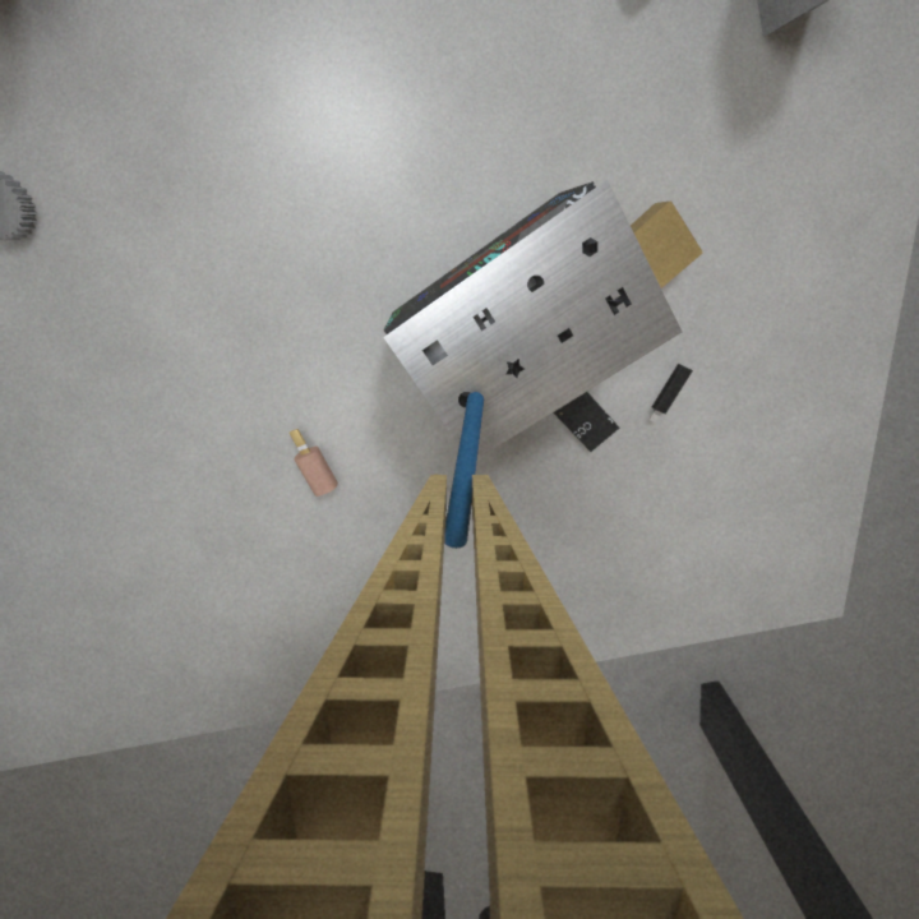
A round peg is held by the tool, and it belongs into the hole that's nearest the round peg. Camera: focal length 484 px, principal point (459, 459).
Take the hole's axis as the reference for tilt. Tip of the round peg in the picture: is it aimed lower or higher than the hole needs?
higher

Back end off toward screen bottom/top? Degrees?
Toward screen bottom, 14.9°

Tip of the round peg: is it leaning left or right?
Right.

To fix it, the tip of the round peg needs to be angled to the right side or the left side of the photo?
It needs to be angled to the left side.

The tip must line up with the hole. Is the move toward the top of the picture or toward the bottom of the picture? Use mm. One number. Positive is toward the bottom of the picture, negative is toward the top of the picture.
+1

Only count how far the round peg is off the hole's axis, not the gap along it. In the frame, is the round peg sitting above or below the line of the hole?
Above
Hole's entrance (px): (466, 399)
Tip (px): (475, 399)
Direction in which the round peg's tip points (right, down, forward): [0.10, -0.57, 0.82]
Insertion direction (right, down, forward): [0.00, -0.34, 0.94]

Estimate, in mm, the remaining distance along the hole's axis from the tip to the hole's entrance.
Hard to tell when looking along the axis: about 0 to 18 mm. A look from the side would help.
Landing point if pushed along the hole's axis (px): (475, 396)
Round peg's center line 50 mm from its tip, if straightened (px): (480, 439)
